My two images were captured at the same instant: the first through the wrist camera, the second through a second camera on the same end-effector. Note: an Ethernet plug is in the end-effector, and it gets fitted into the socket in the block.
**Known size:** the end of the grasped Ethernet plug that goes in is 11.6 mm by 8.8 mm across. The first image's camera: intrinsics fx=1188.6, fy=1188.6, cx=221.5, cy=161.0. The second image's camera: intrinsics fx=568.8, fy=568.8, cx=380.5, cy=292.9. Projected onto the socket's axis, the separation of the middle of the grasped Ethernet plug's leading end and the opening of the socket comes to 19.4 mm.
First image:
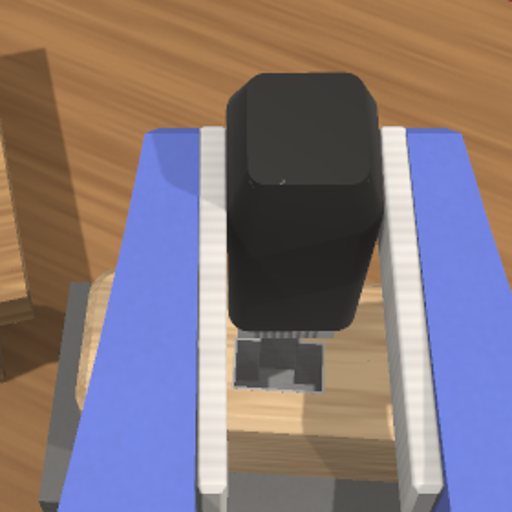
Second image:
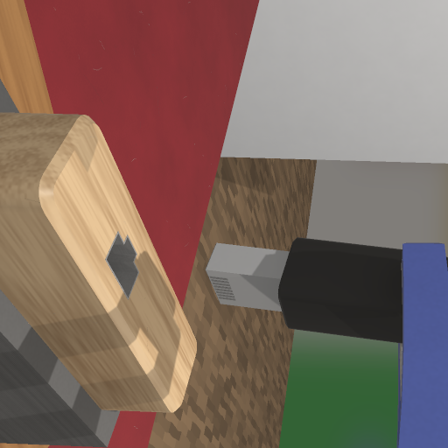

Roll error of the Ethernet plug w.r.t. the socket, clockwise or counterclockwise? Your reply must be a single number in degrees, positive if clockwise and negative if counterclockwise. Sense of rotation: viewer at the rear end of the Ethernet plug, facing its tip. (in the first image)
-4

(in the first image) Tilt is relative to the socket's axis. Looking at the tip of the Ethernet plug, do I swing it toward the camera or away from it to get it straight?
Toward

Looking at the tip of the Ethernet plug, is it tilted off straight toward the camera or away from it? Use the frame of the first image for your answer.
Away

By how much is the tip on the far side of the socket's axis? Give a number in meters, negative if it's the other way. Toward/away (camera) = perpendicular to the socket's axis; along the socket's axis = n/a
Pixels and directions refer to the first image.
-0.001

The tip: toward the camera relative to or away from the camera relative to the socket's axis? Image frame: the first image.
Toward
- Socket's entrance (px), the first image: [278, 365]
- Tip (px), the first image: [285, 313]
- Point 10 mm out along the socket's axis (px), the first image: [281, 335]
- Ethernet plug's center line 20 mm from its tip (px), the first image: [292, 253]
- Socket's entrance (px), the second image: [123, 266]
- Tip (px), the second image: [217, 274]
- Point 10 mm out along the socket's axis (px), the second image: [172, 267]
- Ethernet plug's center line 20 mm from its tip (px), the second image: [315, 286]
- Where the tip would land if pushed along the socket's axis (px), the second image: [121, 270]
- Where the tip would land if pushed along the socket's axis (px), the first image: [279, 373]
